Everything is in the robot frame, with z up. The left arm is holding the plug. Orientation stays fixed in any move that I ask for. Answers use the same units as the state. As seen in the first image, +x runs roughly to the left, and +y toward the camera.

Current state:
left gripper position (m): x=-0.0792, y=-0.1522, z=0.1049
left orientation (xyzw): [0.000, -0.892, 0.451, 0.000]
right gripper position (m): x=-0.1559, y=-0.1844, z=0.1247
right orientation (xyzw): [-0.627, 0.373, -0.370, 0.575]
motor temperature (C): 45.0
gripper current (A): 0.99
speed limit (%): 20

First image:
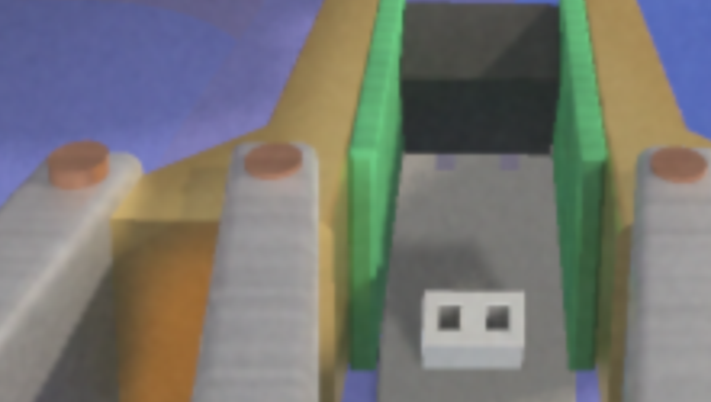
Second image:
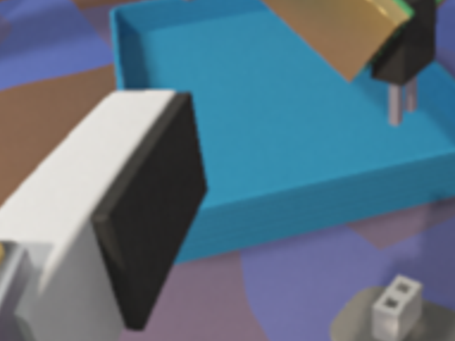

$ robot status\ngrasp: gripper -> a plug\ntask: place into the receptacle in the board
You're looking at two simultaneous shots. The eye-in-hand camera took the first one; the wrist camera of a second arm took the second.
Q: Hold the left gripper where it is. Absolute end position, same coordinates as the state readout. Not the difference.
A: x=-0.0792, y=-0.1522, z=0.1049
